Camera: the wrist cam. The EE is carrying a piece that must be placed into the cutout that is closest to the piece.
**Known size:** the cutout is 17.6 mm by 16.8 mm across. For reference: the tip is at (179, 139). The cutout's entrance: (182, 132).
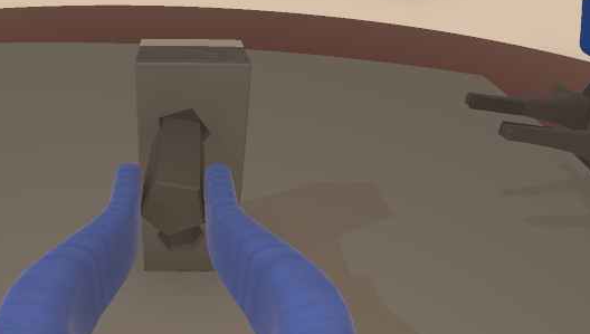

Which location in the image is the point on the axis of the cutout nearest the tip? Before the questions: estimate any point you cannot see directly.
(182, 135)
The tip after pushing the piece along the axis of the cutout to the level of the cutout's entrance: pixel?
(179, 137)
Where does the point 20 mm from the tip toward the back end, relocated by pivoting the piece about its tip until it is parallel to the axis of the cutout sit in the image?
(179, 171)
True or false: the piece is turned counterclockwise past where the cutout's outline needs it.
False
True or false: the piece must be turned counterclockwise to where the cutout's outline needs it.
True
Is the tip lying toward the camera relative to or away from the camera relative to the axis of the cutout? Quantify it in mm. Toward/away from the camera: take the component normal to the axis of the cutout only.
2 mm away
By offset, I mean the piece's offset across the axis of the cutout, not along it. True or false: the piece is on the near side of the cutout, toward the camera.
False
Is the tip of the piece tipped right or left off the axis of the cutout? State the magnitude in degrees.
2.4 deg right
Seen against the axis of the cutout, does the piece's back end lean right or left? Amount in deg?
2.4 deg left
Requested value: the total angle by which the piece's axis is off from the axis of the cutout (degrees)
2.5
